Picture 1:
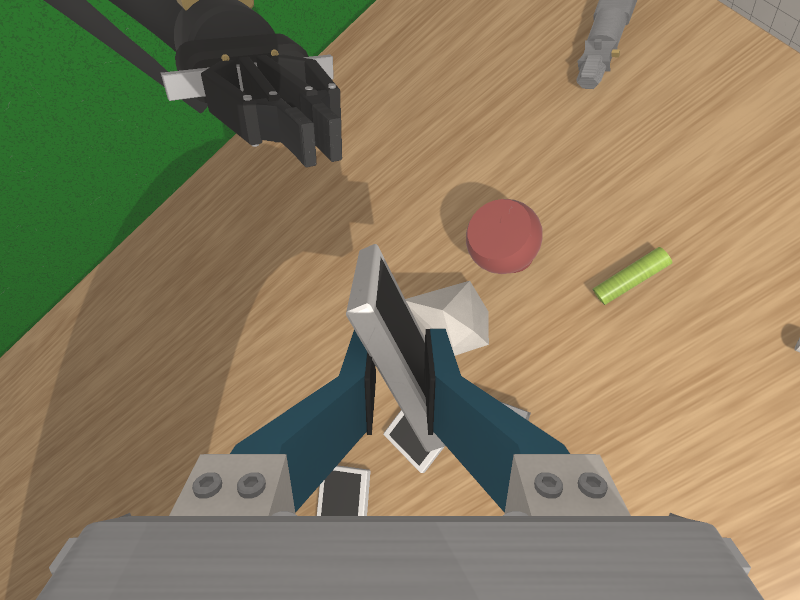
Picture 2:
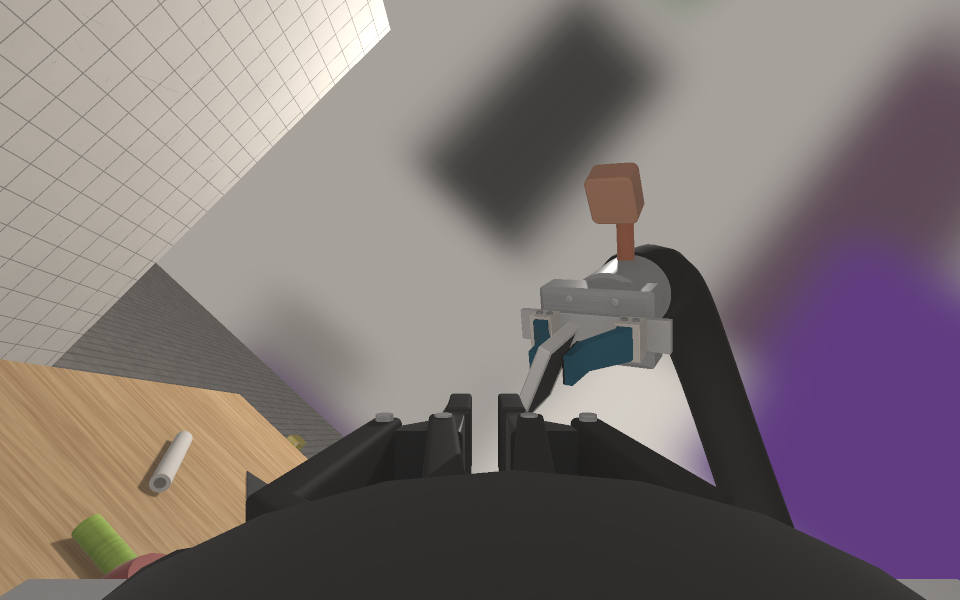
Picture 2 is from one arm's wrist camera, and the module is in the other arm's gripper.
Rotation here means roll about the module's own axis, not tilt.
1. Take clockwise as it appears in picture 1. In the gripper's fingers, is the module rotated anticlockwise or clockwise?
anticlockwise

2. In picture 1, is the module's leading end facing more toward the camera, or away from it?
away

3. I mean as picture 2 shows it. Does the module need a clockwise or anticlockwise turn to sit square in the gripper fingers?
anticlockwise

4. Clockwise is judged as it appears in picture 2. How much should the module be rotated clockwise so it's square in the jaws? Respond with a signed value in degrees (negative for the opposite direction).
-24.6

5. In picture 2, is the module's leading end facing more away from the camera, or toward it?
toward
